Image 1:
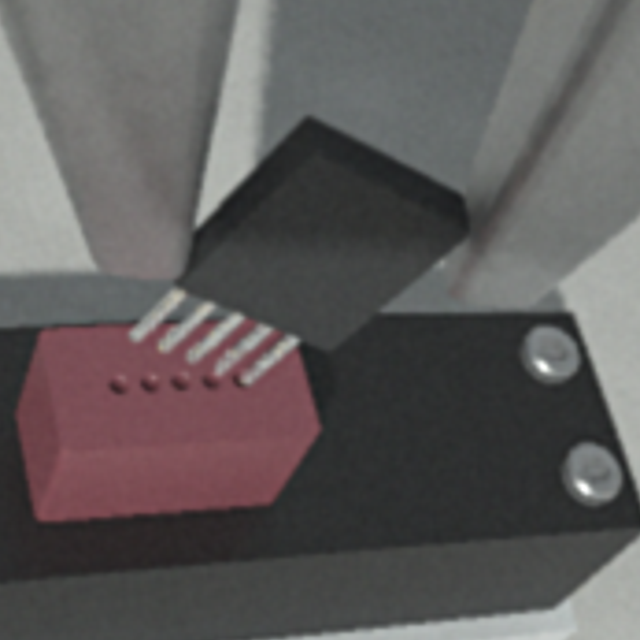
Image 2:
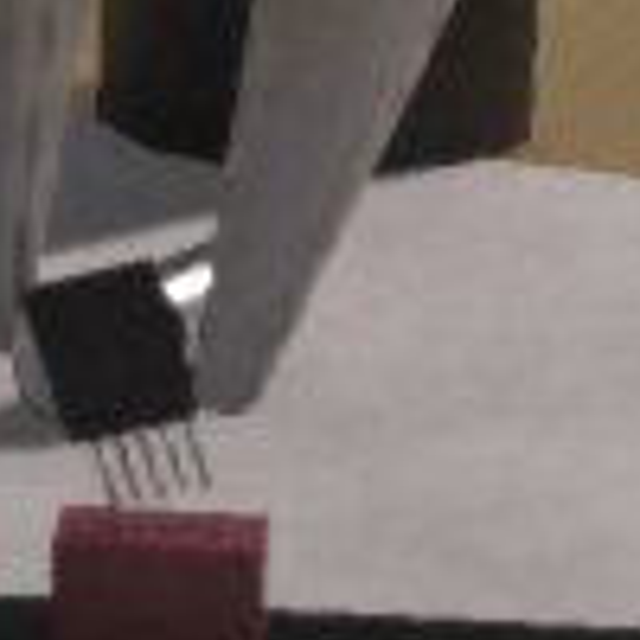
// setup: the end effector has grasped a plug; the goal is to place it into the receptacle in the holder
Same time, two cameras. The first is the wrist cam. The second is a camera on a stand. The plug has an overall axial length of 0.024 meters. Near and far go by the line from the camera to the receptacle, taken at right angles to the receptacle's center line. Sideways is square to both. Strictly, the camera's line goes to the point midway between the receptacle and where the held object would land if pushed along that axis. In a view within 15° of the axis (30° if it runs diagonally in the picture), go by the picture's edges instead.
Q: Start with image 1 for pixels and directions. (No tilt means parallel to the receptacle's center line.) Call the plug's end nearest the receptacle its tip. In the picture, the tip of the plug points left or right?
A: left

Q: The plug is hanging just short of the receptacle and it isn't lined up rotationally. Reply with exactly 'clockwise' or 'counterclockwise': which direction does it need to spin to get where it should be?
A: counterclockwise

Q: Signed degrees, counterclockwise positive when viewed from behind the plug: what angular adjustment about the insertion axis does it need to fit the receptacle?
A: +12

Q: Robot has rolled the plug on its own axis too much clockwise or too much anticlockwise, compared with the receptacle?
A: clockwise

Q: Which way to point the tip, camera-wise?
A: Away from the camera.

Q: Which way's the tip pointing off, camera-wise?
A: Toward the camera.
